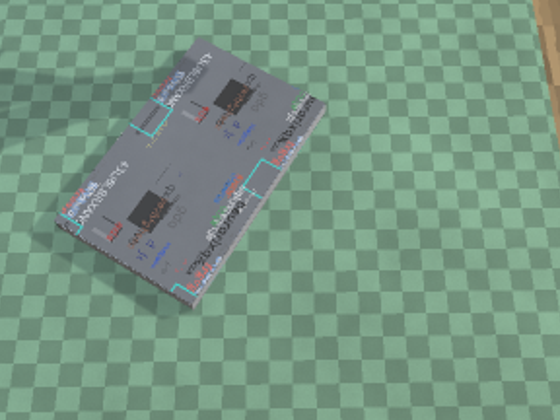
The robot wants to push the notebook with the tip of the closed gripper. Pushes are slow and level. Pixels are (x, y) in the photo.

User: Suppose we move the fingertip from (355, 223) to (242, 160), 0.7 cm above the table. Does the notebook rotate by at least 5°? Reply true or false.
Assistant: true
